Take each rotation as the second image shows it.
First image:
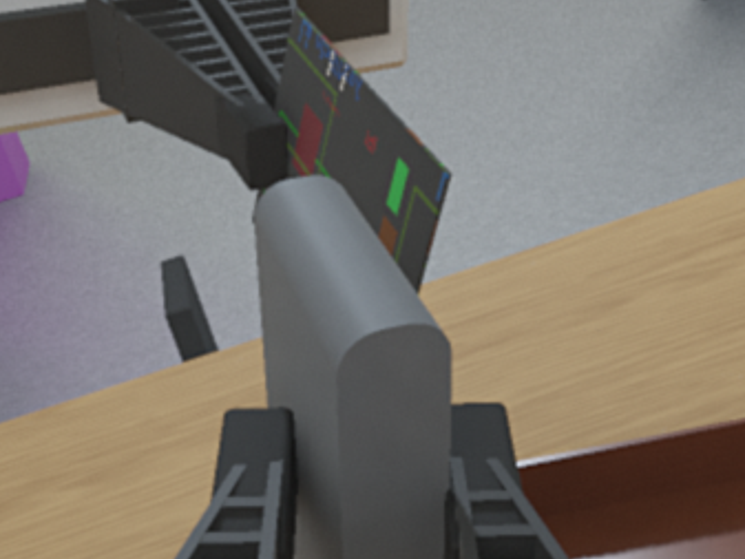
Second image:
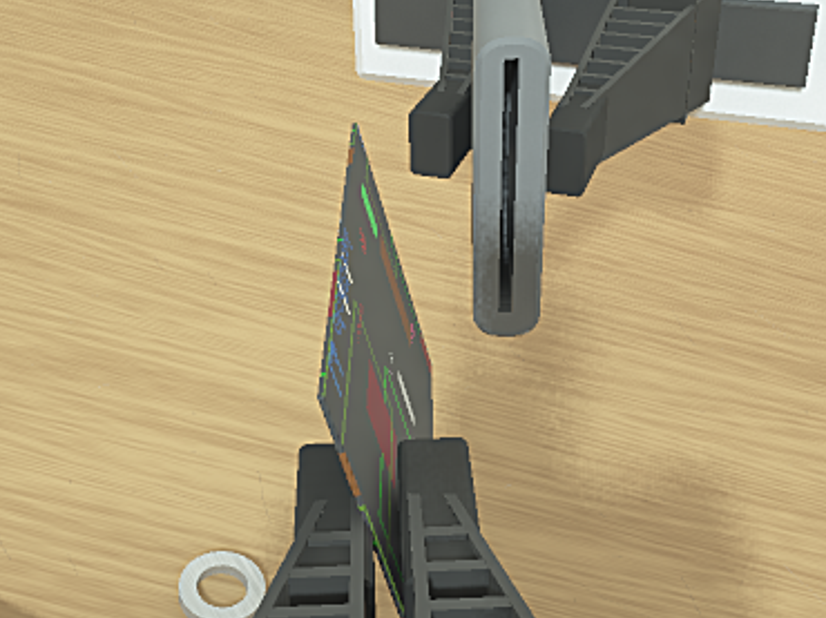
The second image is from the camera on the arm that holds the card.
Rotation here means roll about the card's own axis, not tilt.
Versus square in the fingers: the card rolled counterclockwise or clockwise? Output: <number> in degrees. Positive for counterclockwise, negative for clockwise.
14
